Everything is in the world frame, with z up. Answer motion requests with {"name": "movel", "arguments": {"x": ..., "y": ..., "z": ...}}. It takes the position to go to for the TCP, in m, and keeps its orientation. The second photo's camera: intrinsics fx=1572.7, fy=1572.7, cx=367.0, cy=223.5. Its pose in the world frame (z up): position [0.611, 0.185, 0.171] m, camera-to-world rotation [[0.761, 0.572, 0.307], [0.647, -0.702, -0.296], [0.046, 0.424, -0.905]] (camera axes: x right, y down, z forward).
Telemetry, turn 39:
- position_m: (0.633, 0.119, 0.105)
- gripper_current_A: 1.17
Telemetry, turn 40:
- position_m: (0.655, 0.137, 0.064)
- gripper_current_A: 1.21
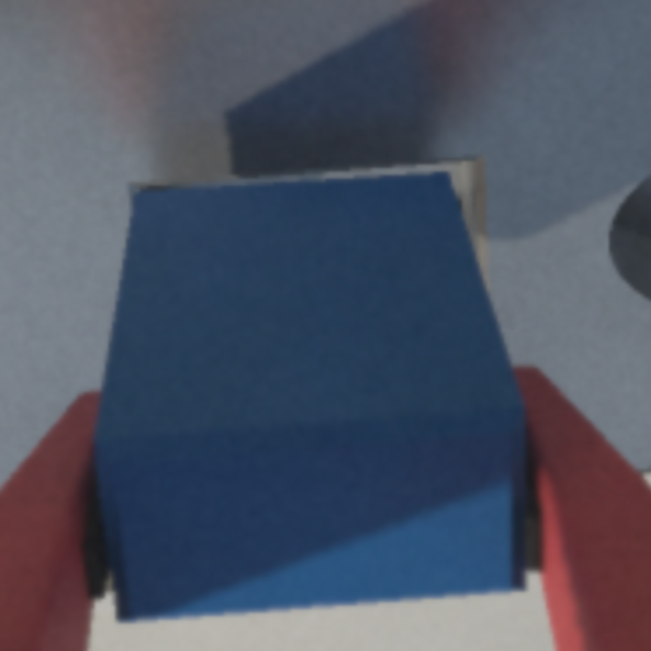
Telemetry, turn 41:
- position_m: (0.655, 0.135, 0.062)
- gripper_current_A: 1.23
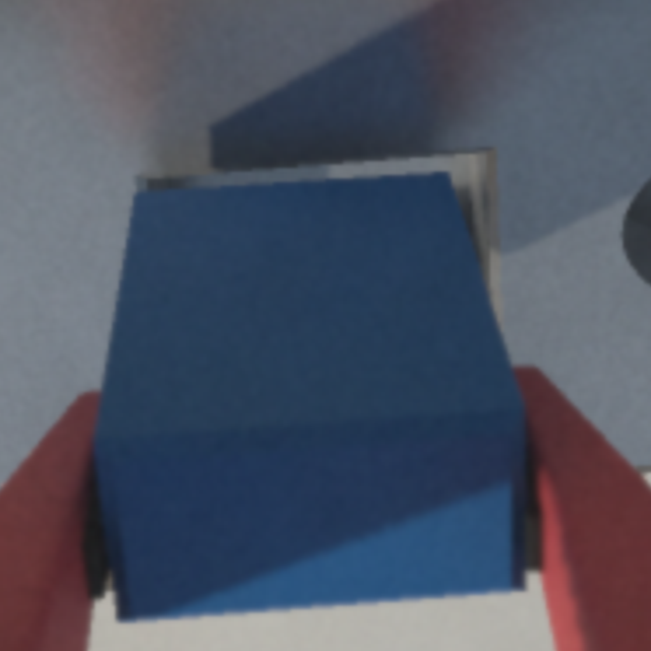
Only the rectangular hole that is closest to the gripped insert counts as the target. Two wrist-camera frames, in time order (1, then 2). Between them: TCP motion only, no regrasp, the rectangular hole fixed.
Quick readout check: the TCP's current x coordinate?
0.655 m
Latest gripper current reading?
1.23 A
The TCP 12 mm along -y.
{"name": "movel", "arguments": {"x": 0.655, "y": 0.123, "z": 0.062}}
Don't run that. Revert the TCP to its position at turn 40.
{"name": "movel", "arguments": {"x": 0.655, "y": 0.137, "z": 0.064}}
